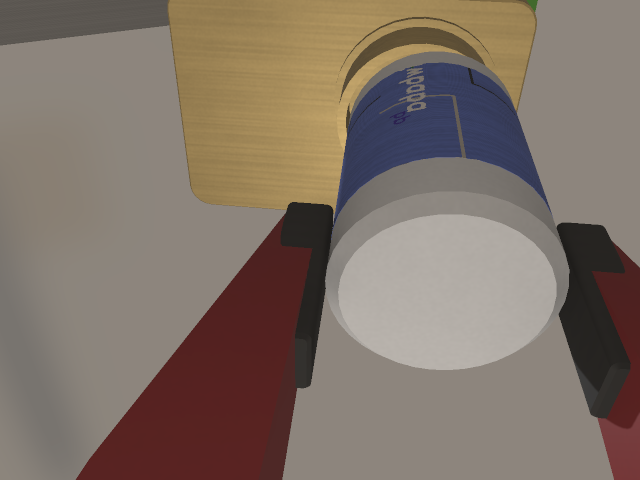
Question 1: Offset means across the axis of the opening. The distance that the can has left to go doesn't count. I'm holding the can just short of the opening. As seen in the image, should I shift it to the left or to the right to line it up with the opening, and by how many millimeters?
To the left, 3 mm
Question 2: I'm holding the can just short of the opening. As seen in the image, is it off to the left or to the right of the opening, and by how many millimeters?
To the right, 3 mm
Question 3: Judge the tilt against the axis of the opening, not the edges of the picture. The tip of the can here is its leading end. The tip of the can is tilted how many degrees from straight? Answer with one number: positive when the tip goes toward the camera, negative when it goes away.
+2°
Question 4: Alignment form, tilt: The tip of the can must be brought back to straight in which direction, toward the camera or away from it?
The tip must be brought back 2° away from the camera.
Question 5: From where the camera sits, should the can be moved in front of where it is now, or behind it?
behind
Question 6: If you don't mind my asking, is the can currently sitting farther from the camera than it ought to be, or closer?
closer
